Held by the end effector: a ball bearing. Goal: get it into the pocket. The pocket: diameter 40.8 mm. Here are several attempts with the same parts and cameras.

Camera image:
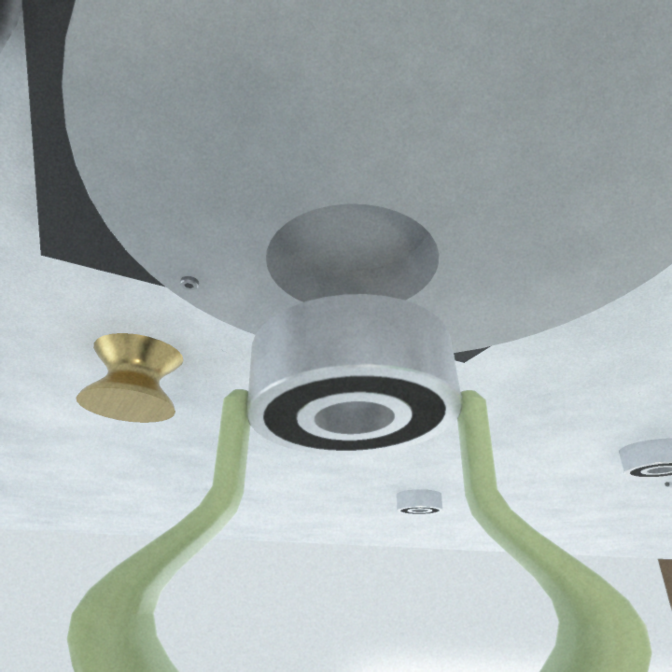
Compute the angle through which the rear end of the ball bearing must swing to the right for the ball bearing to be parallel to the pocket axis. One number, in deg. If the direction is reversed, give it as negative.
-2.8
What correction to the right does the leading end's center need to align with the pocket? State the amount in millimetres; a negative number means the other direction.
0.1
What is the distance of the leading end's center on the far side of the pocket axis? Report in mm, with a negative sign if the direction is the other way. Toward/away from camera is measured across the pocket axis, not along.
-5.0
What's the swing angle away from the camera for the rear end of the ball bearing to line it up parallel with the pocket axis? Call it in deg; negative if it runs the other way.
3.5
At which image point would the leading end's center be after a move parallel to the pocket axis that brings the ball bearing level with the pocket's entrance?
(351, 252)
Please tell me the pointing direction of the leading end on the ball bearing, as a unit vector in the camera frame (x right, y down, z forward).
[-0.03, -0.84, 0.54]

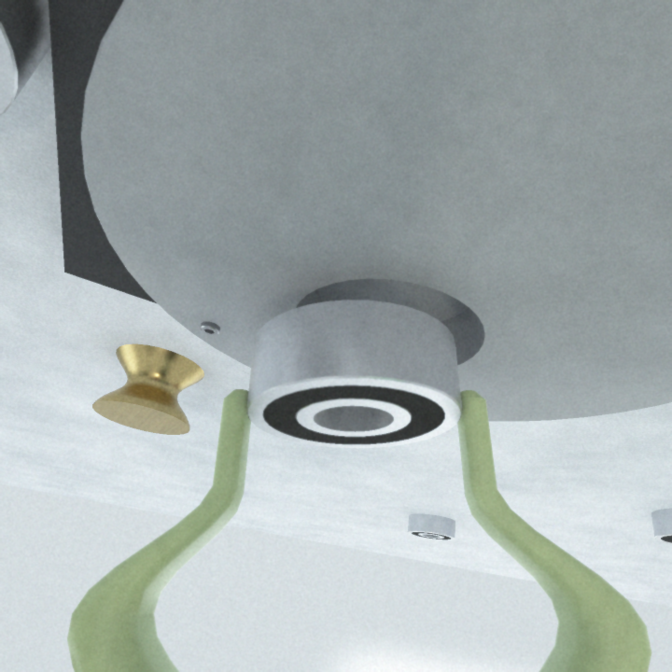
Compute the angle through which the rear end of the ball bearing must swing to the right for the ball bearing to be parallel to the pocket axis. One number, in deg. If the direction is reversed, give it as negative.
-7.6
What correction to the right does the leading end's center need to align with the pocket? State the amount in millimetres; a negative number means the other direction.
6.2
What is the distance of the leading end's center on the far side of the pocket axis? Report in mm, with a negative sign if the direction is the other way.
-4.0
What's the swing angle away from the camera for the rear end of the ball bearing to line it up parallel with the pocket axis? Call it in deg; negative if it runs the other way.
-0.1
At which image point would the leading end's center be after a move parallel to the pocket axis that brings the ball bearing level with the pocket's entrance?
(358, 321)
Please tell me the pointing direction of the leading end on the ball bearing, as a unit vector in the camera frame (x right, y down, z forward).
[0.02, -0.89, 0.46]

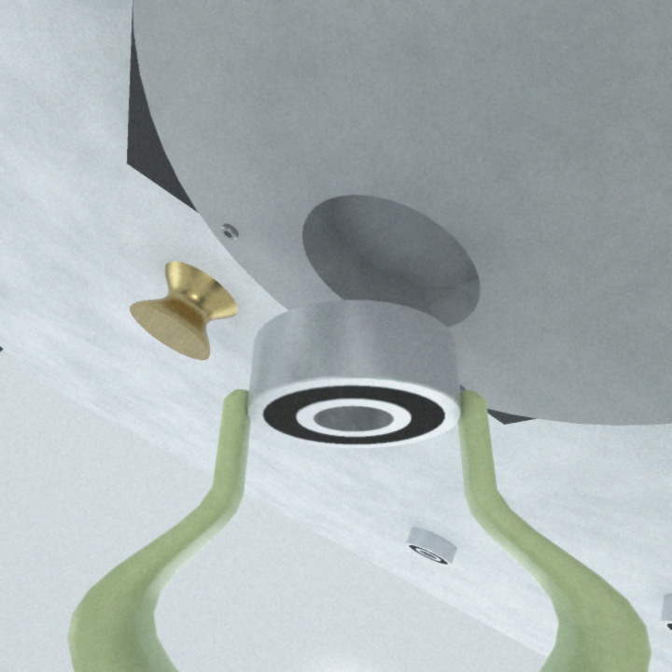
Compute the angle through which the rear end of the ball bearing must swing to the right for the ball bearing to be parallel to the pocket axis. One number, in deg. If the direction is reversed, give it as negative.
-24.3
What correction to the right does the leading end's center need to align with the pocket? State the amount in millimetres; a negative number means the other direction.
-1.9
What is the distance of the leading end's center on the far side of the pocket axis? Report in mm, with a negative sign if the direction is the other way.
2.3
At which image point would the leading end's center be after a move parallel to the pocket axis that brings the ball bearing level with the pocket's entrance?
(391, 280)
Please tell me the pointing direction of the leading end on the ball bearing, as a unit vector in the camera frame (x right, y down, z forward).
[0.02, -0.89, 0.46]
